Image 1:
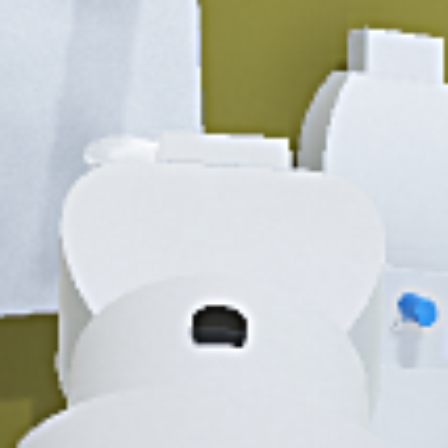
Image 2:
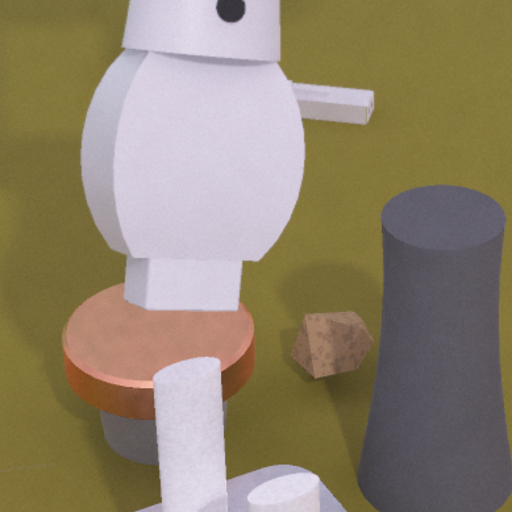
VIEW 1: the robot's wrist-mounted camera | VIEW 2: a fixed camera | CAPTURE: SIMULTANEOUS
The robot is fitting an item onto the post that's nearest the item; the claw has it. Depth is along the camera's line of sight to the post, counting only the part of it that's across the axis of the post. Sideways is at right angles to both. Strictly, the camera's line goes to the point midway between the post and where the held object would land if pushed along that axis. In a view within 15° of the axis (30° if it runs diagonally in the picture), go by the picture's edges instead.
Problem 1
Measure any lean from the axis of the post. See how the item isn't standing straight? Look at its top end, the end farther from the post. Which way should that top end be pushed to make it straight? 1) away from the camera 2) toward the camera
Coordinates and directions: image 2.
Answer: 2
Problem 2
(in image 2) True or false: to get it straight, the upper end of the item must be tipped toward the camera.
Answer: True
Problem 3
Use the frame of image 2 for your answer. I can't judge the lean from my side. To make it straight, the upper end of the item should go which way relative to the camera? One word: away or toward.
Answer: toward
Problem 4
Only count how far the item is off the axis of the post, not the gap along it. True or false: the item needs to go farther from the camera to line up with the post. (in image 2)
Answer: True
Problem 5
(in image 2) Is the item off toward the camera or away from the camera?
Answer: toward the camera
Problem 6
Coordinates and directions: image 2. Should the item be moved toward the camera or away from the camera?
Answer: away from the camera
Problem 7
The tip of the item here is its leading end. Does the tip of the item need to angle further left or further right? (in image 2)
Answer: Further right
